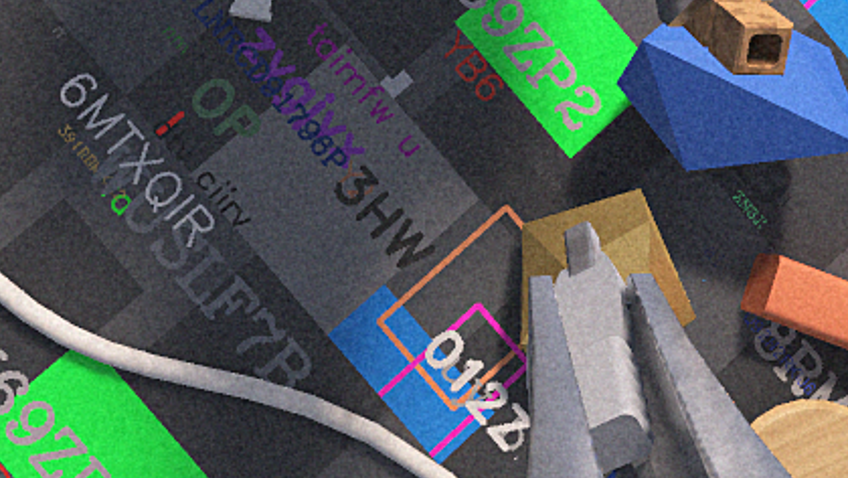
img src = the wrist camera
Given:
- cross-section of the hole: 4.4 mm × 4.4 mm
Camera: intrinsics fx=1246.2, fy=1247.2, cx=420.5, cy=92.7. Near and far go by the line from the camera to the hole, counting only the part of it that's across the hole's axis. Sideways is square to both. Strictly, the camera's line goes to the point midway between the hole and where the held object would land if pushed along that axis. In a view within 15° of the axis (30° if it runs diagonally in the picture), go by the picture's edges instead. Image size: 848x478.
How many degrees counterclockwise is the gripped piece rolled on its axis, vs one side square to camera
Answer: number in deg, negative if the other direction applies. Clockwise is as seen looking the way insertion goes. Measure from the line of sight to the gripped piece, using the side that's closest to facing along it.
21

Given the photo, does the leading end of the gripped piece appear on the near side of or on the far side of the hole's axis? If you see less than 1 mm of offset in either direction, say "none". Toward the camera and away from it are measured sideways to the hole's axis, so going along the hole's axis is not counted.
Far side

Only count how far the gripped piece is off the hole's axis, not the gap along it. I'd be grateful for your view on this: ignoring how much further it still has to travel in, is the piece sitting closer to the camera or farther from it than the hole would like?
farther

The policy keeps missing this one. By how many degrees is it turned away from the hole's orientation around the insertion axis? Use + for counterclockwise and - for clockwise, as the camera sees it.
36°

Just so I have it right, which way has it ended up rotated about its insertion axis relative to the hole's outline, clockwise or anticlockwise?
Anticlockwise

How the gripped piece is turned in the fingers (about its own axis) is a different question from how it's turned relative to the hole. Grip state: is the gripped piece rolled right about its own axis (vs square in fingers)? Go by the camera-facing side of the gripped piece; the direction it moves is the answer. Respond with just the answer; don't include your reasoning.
No

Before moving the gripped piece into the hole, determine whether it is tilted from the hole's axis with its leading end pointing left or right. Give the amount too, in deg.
9 deg right

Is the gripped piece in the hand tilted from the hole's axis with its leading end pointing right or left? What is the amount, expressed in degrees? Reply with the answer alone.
9 deg right

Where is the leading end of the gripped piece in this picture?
[581, 236]

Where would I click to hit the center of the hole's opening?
[764, 50]

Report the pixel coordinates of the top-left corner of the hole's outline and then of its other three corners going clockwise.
[751, 34], [783, 35], [777, 66], [745, 66]

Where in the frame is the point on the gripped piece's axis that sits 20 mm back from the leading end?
[593, 321]

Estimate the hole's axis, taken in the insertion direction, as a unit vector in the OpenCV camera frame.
[-0.16, -0.38, 0.91]

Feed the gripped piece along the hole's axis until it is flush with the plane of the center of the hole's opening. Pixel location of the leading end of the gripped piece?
[576, 227]

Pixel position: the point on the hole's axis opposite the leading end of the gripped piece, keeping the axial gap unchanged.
[772, 57]

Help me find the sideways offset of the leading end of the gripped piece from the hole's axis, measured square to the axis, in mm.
33.9
